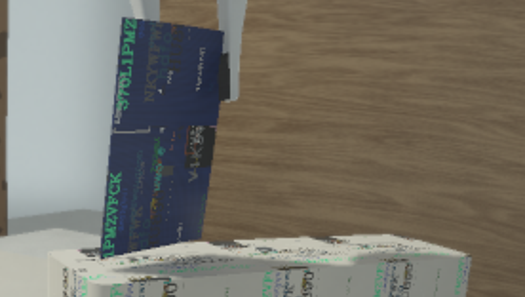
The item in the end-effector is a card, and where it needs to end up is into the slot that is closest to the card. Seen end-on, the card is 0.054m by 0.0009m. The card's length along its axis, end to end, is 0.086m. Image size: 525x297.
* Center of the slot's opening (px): (141, 256)
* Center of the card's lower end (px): (153, 248)
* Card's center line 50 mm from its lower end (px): (169, 121)
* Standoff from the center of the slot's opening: 5 mm
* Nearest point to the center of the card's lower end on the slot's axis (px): (141, 243)
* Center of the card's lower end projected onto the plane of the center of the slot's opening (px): (153, 261)
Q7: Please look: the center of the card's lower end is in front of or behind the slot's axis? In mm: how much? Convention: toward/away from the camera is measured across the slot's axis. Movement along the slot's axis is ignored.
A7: Can't tell exactly from this view: probably between 15 mm in front and 1 mm behind. A closer look or another angle would help.
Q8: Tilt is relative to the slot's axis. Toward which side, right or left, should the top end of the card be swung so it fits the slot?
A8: left
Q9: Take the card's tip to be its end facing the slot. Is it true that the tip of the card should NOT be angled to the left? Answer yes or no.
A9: yes
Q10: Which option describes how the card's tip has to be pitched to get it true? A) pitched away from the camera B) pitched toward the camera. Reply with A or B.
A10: B
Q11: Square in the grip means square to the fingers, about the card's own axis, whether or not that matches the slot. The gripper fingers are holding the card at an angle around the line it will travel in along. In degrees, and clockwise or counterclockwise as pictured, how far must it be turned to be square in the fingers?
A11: 17 degrees, clockwise
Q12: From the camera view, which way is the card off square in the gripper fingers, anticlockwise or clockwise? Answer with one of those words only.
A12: anticlockwise
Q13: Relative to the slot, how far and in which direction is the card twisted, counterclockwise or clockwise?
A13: It's twisted 18° counterclockwise.
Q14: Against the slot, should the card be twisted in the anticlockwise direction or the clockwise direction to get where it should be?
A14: clockwise
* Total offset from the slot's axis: 10 mm
